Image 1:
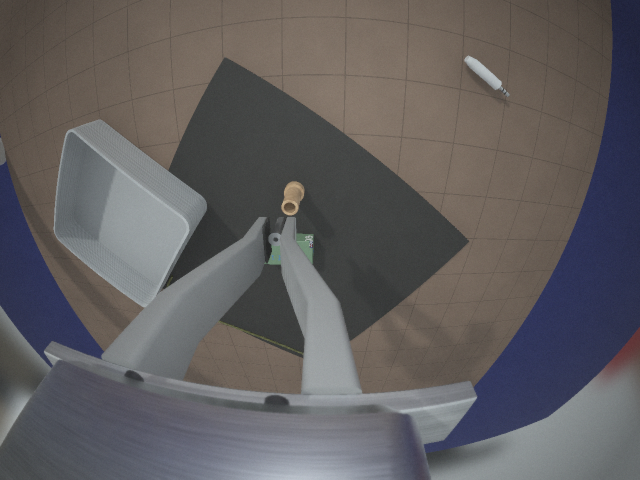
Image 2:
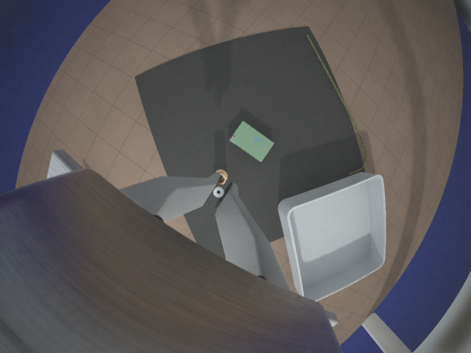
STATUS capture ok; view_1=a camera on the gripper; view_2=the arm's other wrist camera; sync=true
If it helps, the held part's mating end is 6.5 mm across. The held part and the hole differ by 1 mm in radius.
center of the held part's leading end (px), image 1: [281, 221]
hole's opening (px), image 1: [289, 208]
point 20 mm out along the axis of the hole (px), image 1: [286, 221]
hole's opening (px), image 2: [220, 179]
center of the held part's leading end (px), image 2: [219, 186]
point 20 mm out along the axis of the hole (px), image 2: [220, 181]
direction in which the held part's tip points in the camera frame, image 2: [-0.04, -0.14, 0.99]
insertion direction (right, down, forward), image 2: [-0.07, -0.10, 0.99]
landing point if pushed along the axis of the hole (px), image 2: [219, 182]
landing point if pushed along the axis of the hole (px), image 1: [287, 203]
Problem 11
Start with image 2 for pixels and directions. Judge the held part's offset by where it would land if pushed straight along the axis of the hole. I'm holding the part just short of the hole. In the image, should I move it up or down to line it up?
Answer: up
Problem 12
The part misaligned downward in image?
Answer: Yes
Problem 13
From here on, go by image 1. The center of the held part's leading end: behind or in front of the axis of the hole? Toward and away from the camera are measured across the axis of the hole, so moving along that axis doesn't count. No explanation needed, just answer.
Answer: in front
